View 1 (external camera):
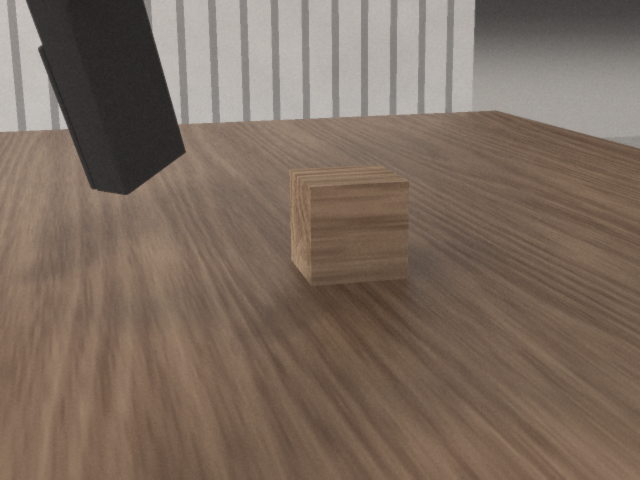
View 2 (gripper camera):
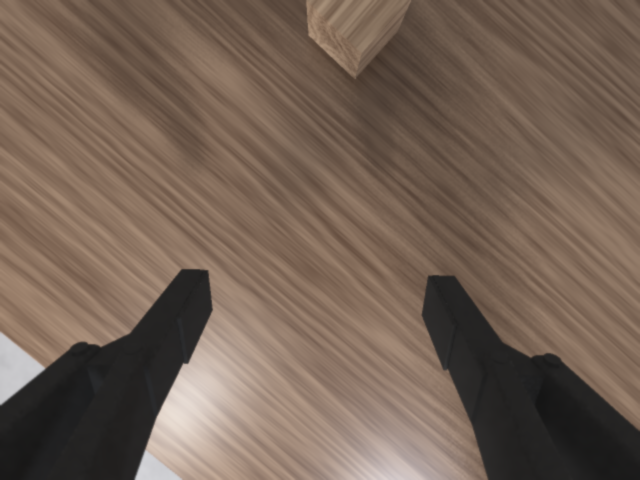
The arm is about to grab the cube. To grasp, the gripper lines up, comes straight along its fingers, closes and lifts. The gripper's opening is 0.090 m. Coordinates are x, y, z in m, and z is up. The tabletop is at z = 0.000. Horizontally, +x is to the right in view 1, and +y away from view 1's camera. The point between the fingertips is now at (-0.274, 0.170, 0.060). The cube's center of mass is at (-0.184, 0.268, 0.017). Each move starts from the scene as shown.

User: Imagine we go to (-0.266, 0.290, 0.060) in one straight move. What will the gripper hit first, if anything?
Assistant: Nothing

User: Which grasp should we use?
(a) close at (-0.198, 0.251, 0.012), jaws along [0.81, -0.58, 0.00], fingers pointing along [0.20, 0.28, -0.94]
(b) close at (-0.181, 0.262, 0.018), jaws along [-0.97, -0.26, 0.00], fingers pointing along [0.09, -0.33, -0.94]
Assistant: (b)

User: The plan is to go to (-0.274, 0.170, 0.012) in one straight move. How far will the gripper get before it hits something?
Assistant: All the way

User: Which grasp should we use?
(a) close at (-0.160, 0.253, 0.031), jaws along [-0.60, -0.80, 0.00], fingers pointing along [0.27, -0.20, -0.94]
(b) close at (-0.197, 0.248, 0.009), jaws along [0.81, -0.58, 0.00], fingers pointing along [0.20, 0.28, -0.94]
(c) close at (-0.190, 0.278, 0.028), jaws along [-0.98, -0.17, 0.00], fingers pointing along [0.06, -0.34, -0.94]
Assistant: (c)

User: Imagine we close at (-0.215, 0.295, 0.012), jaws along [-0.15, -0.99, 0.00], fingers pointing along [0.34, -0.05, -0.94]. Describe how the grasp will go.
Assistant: The fingers miss it, and close on air.

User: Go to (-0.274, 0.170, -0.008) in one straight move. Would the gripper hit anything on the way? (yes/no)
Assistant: yes

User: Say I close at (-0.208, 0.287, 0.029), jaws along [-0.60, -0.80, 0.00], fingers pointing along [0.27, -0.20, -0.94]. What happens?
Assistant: It slips out as the fingers close.

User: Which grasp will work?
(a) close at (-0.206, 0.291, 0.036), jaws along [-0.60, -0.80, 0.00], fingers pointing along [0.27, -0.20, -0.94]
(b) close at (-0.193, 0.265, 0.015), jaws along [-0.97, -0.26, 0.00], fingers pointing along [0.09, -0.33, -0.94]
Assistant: (b)

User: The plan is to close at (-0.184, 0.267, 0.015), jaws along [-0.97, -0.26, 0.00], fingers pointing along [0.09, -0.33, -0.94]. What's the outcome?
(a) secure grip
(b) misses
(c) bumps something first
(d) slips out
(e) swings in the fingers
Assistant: a

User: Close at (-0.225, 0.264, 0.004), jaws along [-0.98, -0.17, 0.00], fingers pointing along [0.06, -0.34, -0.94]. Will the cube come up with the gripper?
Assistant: No

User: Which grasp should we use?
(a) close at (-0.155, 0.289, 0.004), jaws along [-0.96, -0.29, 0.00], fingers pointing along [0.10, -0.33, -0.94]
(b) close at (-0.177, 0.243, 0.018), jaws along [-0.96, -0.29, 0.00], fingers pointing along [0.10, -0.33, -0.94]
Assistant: (b)
